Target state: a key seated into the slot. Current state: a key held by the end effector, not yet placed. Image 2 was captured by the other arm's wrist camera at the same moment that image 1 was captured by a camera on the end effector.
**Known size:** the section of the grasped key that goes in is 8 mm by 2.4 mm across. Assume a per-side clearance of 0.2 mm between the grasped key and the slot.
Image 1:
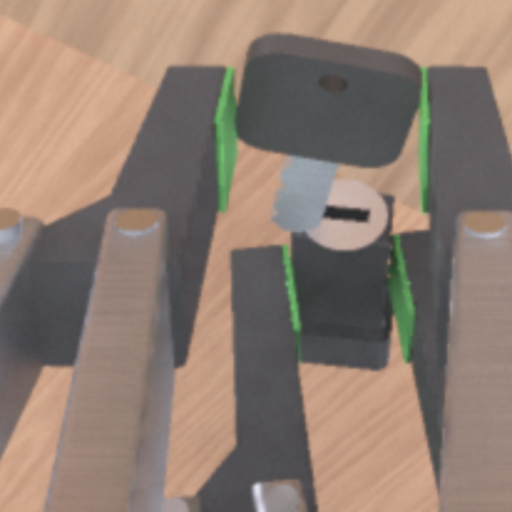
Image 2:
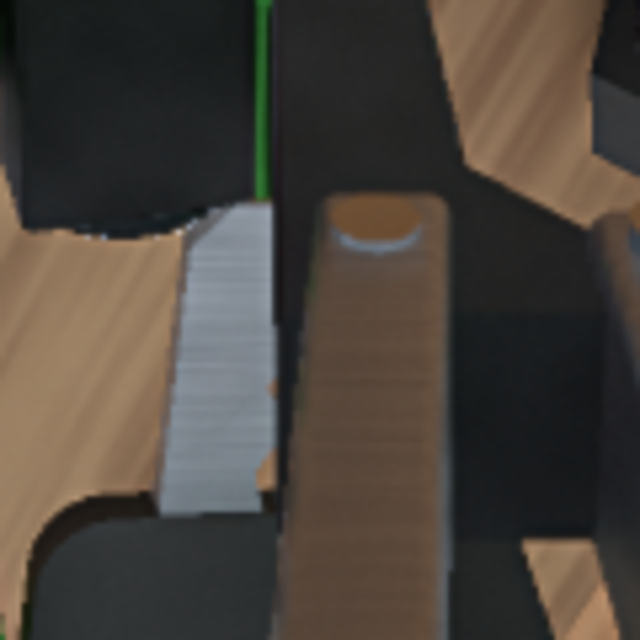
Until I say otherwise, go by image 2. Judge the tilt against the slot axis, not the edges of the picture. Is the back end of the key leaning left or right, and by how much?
Left, 7°
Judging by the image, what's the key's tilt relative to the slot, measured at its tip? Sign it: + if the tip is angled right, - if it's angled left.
7°
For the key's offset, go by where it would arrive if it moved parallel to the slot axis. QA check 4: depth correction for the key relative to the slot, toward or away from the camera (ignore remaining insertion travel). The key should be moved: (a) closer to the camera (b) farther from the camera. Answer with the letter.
b
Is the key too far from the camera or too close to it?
Too close to the camera, by 2 mm.
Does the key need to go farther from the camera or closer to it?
Farther from the camera, by 2 mm.
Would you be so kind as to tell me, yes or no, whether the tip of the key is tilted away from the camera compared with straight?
Yes
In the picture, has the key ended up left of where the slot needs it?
No
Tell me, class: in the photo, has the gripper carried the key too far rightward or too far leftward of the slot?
It has carried it too far rightward.
